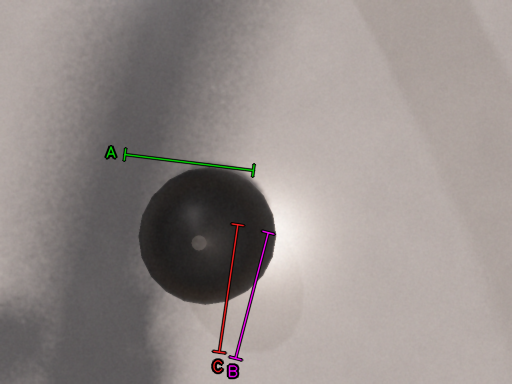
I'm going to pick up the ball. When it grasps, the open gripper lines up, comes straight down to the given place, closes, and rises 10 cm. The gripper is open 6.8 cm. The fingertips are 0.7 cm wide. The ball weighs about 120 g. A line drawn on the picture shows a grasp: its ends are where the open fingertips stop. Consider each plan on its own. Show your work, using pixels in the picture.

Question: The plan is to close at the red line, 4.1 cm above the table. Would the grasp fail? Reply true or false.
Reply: Open fingertips: [219, 352] and [237, 224]
Way in: a finger hits the ball at [228, 227].
Answer: true

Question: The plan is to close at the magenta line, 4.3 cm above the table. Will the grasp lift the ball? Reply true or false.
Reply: Open fingertips: [235, 358] and [268, 232]
Way in: a finger hits the ball at [263, 233].
Answer: false
